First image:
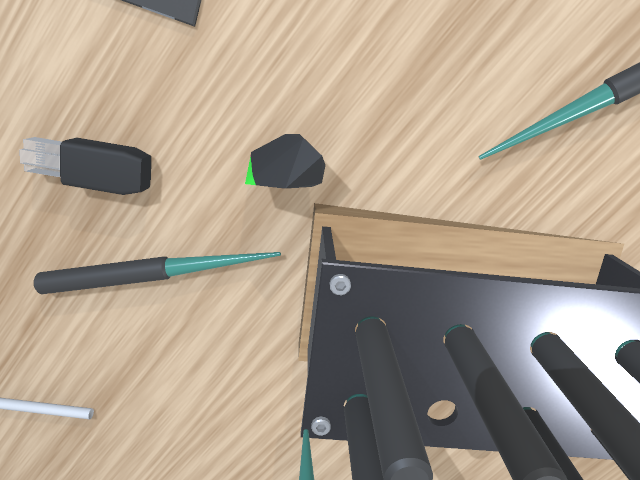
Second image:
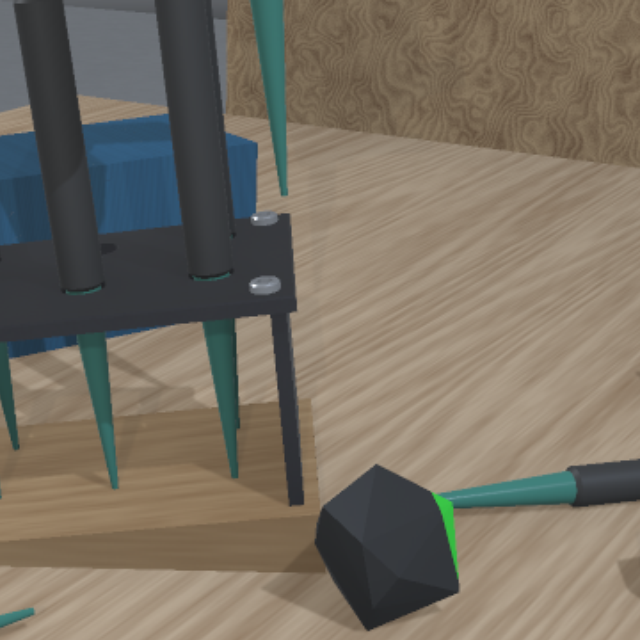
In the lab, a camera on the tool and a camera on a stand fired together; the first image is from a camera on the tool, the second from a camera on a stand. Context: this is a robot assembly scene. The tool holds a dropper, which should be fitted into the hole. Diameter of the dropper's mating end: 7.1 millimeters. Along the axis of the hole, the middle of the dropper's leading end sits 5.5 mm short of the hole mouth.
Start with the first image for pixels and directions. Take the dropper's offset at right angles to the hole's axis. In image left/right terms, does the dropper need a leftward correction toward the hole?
No
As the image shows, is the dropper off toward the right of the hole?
No
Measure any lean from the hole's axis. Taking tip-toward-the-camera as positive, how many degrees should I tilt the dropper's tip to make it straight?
2 degrees
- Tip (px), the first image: [306, 431]
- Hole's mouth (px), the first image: [442, 413]
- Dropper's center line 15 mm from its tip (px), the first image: [306, 469]
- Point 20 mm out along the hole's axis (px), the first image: [462, 462]
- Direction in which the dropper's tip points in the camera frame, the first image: [-0.03, -0.29, 0.96]
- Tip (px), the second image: [284, 195]
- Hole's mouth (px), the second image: [96, 249]
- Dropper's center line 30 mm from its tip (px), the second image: [271, 49]
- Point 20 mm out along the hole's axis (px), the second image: [82, 155]
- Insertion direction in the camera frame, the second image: [0.13, 0.89, 0.44]
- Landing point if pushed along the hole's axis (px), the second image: [286, 221]
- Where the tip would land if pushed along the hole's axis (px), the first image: [305, 418]
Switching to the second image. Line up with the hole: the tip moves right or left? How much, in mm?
Left, 40.6 mm
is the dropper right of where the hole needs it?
yes
